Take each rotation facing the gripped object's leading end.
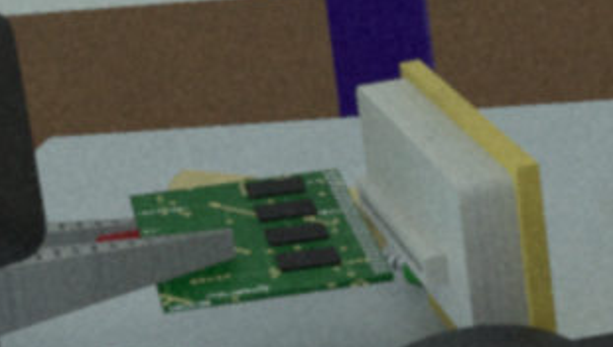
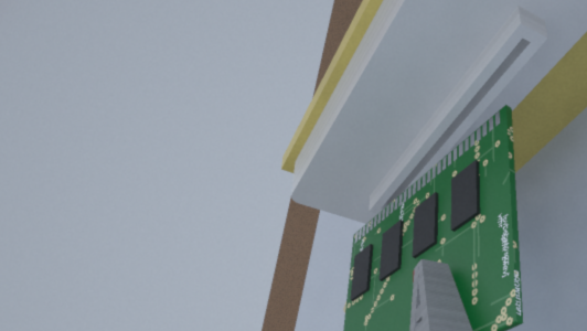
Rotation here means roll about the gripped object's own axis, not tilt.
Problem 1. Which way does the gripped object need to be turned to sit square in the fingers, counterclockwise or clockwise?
Clockwise
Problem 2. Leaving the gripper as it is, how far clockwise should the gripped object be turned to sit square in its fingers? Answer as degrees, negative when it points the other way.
16
